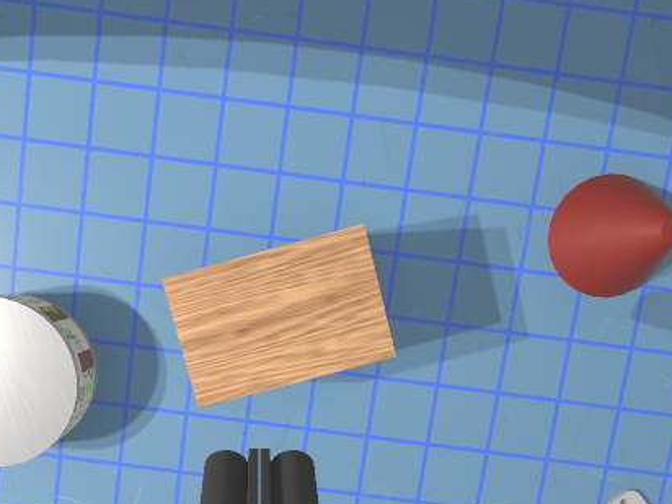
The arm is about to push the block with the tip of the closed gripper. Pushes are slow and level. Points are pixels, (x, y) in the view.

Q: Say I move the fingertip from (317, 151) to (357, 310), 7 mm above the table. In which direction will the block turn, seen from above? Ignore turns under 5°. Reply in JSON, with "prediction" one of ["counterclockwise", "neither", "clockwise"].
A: {"prediction": "clockwise"}
